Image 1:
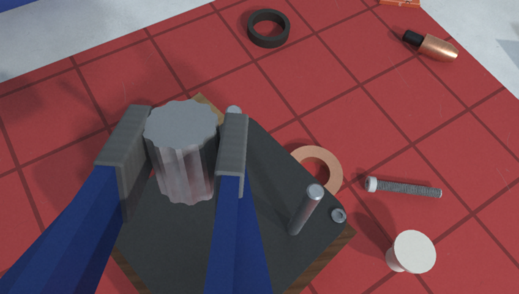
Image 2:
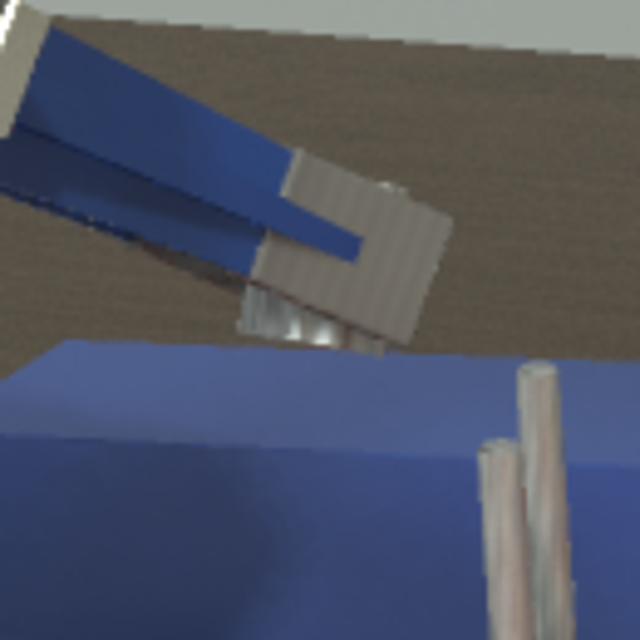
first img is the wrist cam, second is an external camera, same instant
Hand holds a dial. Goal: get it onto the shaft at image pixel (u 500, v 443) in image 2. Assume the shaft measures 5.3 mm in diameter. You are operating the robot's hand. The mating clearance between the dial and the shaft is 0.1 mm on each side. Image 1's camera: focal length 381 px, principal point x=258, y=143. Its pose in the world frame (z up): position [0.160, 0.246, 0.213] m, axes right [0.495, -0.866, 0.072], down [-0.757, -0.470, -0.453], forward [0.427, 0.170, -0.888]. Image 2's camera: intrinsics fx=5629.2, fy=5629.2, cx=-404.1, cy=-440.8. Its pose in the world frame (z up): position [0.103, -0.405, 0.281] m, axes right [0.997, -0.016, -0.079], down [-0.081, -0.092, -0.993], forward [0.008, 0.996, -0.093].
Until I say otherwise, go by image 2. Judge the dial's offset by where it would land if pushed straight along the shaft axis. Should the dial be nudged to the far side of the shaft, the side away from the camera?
No

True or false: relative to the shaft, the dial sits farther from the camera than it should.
True

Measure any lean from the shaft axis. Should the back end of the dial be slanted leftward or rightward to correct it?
It should be slanted leftward.

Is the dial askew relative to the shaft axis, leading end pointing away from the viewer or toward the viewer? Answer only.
toward

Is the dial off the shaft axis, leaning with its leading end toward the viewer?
yes

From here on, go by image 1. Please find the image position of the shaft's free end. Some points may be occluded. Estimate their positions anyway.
x=315, y=190

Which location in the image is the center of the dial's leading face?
x=191, y=178

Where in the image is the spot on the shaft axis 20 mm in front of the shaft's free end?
x=332, y=163

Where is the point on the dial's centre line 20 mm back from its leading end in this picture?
x=180, y=124

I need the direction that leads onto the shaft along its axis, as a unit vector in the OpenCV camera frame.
[-0.07, 0.45, 0.89]

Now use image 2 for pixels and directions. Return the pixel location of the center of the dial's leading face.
x=311, y=344

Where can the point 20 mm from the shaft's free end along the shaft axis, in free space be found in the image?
x=489, y=276

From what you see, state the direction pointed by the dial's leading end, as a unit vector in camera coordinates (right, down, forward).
[-0.16, 0.98, -0.14]

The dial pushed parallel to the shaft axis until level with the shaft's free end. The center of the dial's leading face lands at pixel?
x=314, y=391

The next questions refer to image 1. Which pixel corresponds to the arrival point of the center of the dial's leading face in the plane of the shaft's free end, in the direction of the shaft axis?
x=193, y=186

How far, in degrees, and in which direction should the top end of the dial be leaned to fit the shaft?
8° to the right

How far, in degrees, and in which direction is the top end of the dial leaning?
8° to the left
